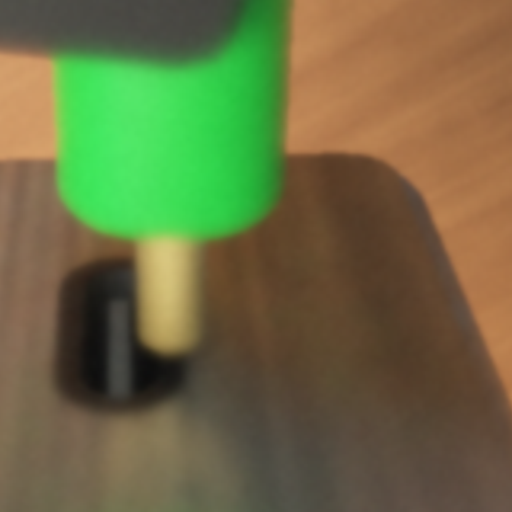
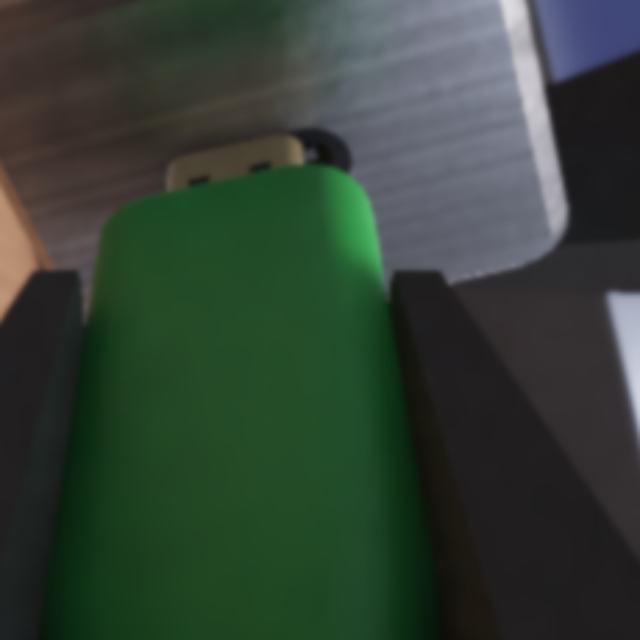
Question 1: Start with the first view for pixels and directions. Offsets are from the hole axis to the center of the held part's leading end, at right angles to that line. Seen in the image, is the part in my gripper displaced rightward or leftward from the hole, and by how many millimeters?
Rightward, 2.2 mm
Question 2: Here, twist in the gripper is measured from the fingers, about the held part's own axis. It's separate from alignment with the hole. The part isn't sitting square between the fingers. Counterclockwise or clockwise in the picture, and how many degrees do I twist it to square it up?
Clockwise, 15°
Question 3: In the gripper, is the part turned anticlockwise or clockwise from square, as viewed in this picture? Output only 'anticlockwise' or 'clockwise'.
anticlockwise
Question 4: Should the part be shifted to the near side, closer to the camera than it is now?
Yes
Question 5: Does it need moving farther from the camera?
No.
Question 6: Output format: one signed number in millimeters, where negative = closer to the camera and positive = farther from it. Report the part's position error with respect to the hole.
1.3
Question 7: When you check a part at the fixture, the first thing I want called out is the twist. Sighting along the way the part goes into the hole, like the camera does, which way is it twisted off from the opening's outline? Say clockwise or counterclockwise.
clockwise
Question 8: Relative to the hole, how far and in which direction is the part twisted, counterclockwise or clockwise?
It's twisted 2° clockwise.
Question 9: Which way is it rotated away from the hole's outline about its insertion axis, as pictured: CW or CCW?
CW
